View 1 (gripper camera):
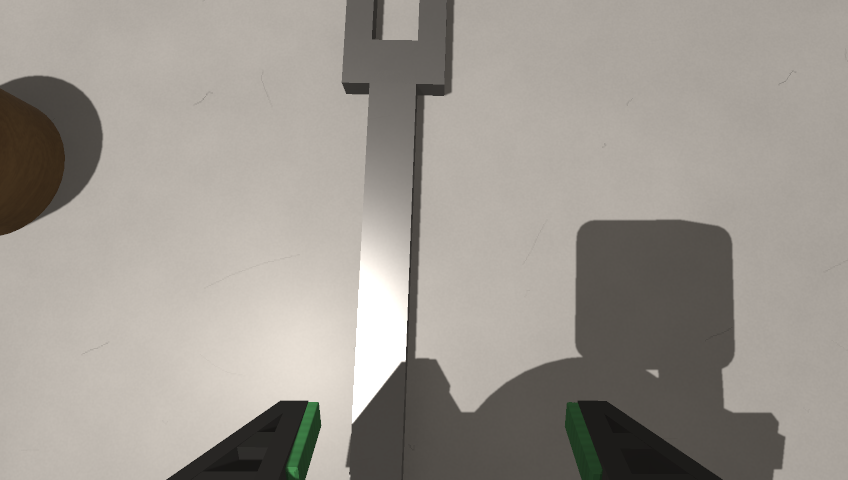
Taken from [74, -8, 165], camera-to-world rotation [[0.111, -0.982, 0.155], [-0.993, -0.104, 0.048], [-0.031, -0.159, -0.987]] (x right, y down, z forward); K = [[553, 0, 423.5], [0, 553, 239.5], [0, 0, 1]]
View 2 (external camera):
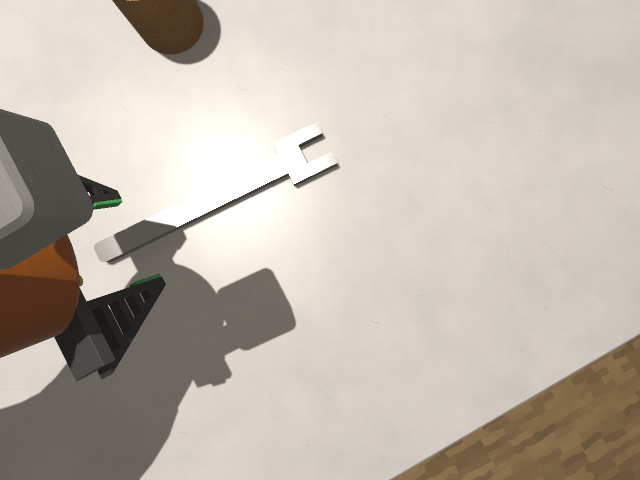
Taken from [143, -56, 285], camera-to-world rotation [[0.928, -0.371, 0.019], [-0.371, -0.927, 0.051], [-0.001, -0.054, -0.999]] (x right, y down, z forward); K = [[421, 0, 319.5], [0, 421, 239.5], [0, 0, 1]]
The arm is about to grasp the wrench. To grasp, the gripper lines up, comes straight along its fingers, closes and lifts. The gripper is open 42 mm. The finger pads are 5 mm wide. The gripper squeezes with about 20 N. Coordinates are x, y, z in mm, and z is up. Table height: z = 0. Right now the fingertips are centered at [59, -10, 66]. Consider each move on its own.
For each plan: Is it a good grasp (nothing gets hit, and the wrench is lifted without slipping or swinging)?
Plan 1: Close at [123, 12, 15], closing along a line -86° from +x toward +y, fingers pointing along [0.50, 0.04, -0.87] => No
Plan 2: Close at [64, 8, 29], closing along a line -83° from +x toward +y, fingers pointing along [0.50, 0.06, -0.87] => No
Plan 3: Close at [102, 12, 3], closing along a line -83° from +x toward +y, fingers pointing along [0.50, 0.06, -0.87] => Yes
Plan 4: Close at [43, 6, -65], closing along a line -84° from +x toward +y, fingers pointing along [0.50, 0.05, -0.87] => No
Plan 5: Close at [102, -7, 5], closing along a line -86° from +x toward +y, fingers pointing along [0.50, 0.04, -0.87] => No
